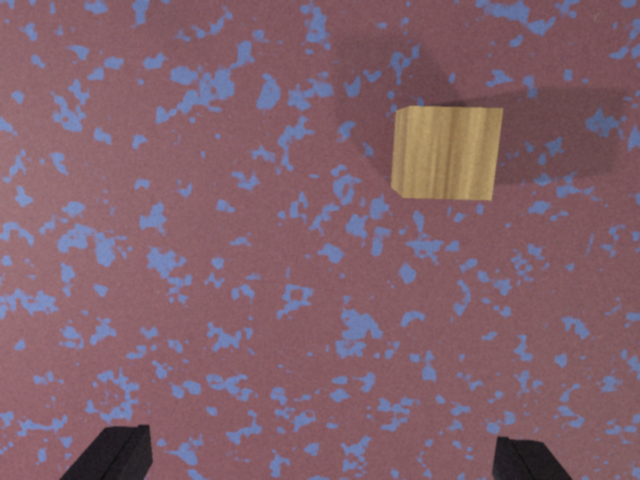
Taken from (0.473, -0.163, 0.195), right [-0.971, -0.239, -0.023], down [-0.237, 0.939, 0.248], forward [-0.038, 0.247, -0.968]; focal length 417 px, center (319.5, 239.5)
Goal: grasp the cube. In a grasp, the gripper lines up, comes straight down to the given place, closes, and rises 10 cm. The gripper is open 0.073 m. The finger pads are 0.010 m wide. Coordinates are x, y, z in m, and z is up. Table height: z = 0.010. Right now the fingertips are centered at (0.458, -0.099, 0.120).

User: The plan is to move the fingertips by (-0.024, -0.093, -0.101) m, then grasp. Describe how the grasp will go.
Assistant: The fingers miss it, and close on air.

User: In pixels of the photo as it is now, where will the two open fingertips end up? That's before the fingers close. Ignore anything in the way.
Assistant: (348, 81) and (533, 84)

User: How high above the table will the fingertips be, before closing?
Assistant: 0.008 m

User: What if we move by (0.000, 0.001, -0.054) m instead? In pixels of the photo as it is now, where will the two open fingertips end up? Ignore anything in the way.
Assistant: (216, 332) and (431, 338)

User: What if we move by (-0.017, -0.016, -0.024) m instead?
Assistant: (263, 342) and (543, 351)

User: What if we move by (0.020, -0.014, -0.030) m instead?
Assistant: (133, 307) and (398, 314)

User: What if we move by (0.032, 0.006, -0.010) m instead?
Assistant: (32, 405) and (338, 415)

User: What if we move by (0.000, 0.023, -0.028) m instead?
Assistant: (181, 438) and (430, 446)

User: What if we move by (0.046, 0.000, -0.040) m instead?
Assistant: (56, 314) and (296, 321)
